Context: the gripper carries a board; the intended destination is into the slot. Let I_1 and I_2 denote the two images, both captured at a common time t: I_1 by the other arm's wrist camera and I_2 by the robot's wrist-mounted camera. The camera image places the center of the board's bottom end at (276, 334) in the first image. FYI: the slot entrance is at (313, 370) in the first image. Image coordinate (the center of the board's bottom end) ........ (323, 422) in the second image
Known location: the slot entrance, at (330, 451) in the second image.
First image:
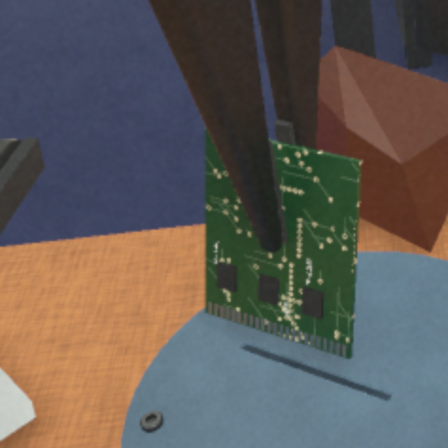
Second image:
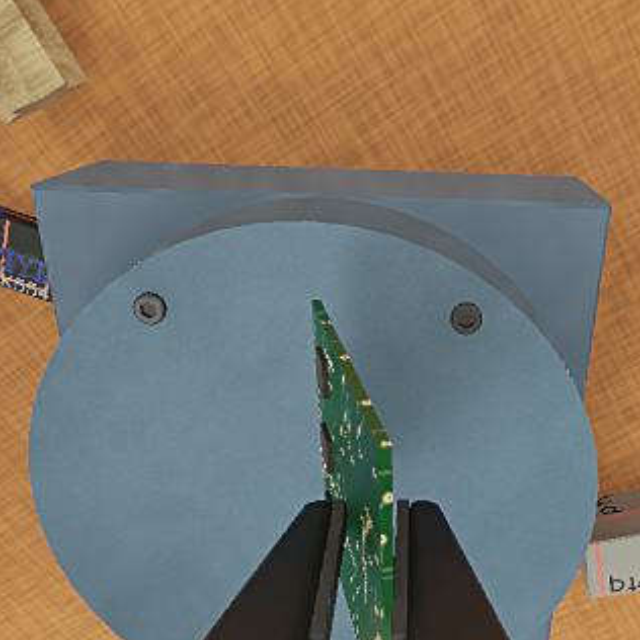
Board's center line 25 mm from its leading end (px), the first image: (277, 252)
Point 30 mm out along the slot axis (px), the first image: (300, 286)
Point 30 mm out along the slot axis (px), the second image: (312, 532)
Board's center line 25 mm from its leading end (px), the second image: (346, 488)
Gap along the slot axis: 9.3 mm
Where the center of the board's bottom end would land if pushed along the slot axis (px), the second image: (328, 402)
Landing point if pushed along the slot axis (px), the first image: (280, 358)

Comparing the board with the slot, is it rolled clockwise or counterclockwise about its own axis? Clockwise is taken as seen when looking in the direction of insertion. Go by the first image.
Counterclockwise

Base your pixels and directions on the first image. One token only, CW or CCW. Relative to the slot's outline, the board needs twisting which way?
CW

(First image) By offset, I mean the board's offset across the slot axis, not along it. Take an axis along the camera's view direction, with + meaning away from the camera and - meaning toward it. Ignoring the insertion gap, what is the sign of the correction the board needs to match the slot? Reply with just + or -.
-

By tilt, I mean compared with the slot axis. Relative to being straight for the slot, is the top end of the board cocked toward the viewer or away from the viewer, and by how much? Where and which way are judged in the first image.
Away from the viewer, 11.0°

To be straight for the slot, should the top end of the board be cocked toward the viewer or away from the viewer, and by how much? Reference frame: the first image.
Toward the viewer, 11.0°

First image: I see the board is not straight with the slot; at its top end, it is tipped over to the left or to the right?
It is tipped to the right.
